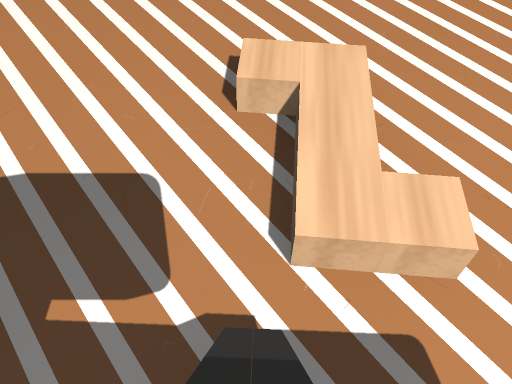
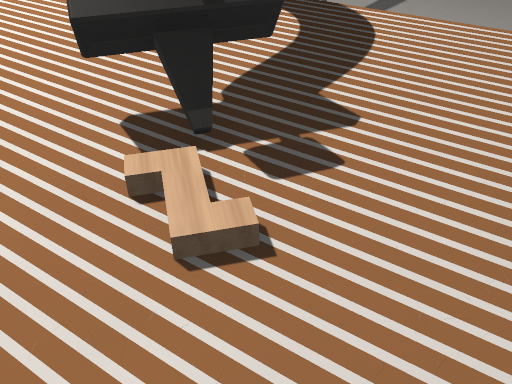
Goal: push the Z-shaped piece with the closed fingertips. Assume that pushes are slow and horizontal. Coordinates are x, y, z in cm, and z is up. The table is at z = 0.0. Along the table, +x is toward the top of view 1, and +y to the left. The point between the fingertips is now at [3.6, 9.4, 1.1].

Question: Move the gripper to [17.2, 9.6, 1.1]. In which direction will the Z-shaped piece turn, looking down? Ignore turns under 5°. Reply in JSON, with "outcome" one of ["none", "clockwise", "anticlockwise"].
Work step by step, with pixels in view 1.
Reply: The push goes from [252, 345] to [250, 27].
In view 1, it goes mostly up.
The center of mass is at [333, 139]. Projected to the push's height, it's at [334, 134].
The push's line passes left of the center of mass.
Pushing up, left of the center of mass, turns it clockwise.
Answer: {"outcome": "clockwise"}

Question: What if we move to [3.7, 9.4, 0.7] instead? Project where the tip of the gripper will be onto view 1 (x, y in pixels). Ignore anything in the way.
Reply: [252, 343]
